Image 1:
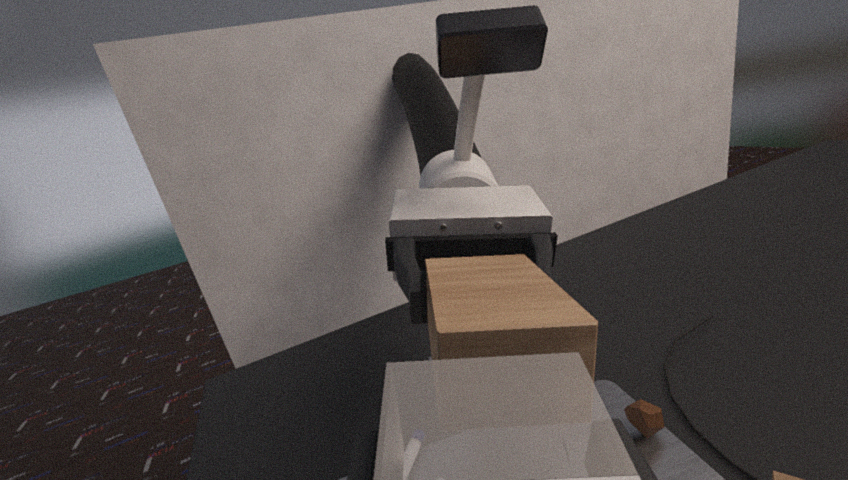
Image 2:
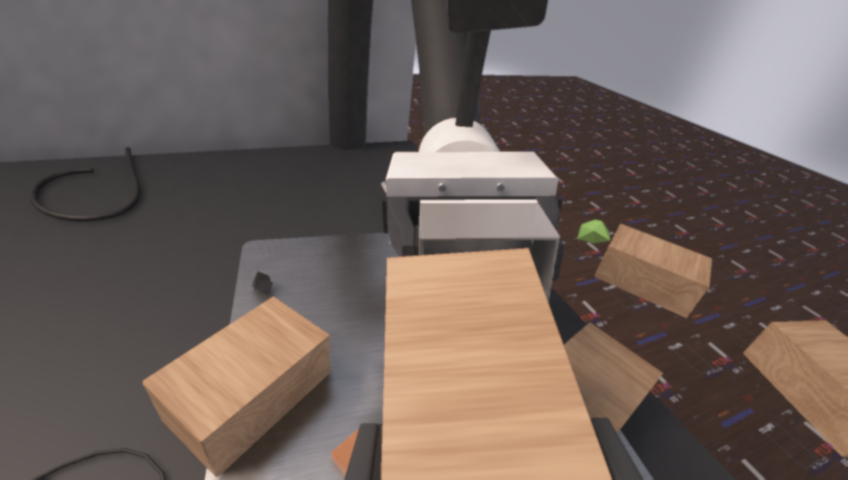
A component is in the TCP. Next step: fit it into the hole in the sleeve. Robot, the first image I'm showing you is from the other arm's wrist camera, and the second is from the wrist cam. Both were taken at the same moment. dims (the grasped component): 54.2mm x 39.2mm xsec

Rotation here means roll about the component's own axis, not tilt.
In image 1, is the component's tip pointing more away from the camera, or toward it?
Toward

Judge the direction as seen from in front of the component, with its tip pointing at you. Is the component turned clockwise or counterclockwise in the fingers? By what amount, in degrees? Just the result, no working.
Counterclockwise, 0.4°
